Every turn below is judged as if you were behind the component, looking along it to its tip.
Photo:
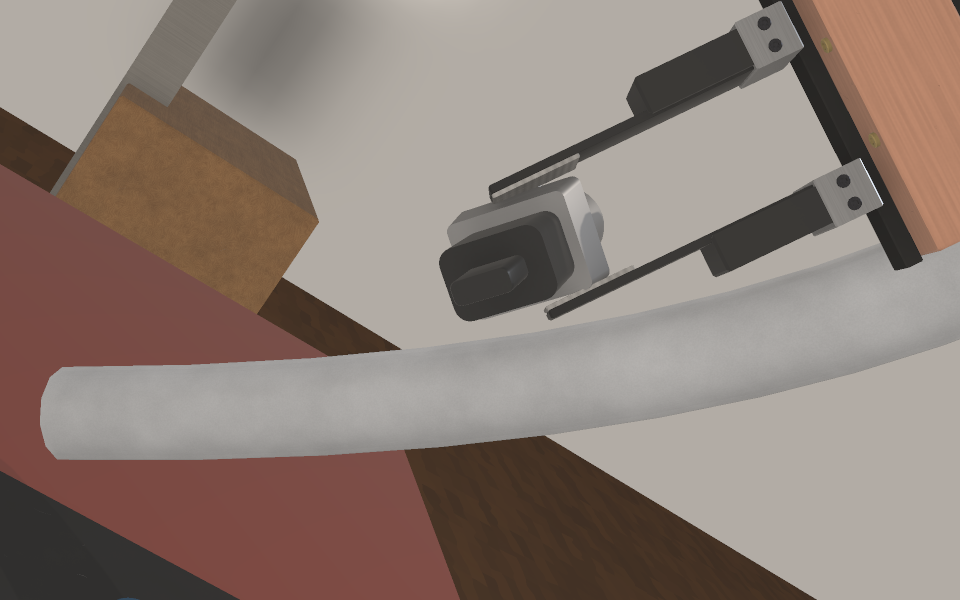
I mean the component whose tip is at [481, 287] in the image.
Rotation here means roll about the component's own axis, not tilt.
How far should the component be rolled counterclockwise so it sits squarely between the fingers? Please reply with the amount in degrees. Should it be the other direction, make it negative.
-10

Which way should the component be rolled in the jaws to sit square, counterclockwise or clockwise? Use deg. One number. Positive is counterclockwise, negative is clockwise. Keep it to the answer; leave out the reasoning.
-10
